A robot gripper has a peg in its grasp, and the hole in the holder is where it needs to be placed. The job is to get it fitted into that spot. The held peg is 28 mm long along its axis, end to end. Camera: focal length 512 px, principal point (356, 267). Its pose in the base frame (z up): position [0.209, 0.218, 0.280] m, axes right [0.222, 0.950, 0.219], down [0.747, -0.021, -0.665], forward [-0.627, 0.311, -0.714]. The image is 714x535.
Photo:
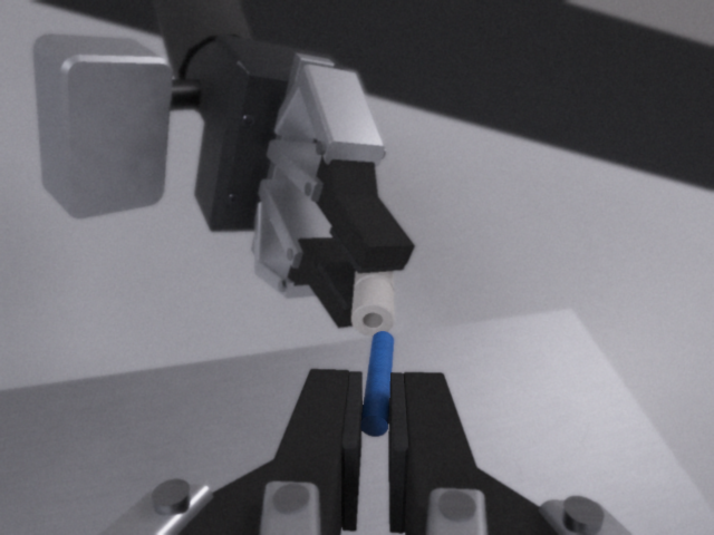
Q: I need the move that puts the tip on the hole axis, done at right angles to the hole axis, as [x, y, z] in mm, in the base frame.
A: [3.1, -0.2, -14.5]
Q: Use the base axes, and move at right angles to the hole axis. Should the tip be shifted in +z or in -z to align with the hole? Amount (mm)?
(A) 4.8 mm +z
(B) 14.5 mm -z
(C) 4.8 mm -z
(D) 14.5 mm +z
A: B
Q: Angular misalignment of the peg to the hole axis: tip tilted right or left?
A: right
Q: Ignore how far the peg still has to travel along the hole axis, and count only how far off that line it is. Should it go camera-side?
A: No.
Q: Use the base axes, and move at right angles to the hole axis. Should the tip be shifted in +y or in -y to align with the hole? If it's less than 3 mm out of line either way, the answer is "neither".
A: neither
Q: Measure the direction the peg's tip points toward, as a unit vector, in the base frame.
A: [-0.86, 0.39, -0.32]
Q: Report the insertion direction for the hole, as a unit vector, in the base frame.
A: [-0.93, 0.31, -0.20]
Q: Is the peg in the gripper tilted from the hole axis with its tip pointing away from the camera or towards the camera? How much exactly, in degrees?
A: away, 8°
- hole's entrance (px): (372, 321)
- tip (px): (383, 340)
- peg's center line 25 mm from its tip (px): (375, 416)
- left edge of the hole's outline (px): (363, 320)
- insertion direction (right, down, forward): [0.05, -0.56, 0.83]
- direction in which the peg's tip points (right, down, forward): [0.10, -0.44, 0.89]
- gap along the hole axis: 24.0 mm
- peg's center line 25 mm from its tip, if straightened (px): (382, 429)
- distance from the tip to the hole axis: 14.9 mm
